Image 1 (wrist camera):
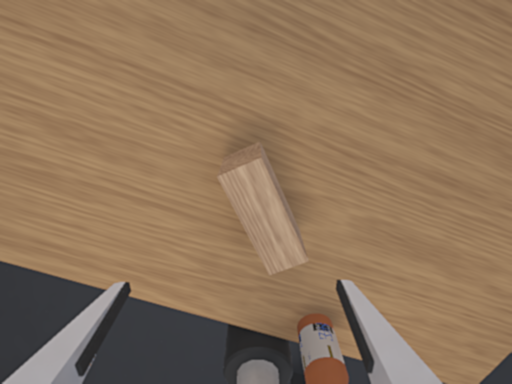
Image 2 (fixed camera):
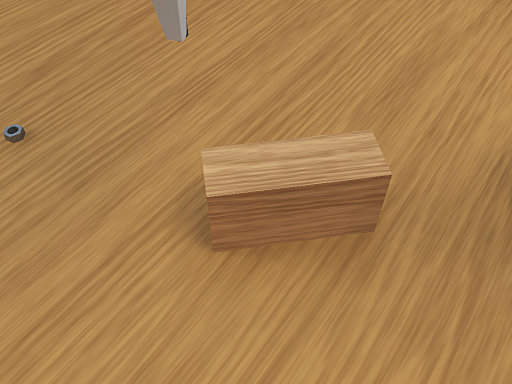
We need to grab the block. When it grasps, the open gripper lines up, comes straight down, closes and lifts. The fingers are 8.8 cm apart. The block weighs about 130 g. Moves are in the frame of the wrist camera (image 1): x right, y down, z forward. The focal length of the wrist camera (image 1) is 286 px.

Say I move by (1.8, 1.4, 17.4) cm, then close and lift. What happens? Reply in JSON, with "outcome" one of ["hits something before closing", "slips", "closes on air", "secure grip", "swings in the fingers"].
{"outcome": "slips"}
